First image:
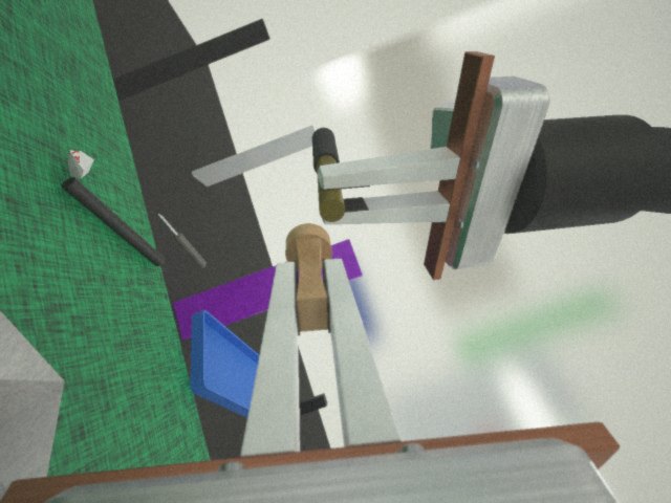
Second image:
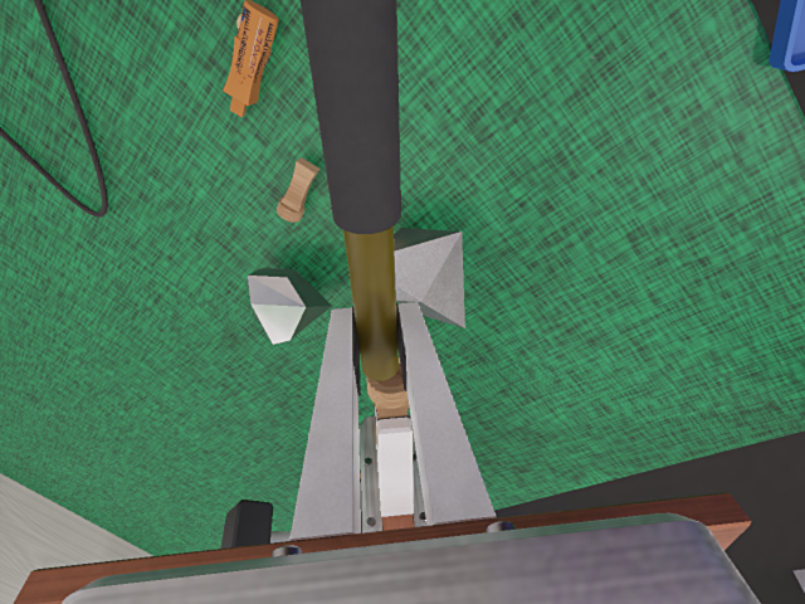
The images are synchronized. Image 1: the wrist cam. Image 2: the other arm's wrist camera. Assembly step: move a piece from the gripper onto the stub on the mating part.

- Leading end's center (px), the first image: [308, 242]
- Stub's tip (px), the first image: [332, 210]
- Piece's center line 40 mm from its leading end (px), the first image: [312, 304]
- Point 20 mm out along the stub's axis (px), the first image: [334, 233]
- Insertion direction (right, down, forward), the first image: [-0.05, -0.60, 0.80]
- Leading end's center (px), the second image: [391, 373]
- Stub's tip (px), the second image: [380, 365]
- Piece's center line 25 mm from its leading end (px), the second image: [392, 410]
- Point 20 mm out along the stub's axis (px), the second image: [383, 399]
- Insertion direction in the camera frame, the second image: [-0.03, -0.73, -0.68]
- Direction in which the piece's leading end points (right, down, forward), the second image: [-0.01, -0.76, -0.65]
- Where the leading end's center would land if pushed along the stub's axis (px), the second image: [389, 339]
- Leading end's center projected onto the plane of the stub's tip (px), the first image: [308, 219]
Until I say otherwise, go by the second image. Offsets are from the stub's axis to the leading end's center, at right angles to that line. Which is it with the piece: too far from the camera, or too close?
Too far from the camera, 12.0 mm.
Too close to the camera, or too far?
Too far.
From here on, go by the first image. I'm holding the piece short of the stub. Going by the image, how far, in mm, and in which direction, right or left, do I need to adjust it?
12.0 mm, right
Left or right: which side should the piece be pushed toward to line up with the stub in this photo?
right
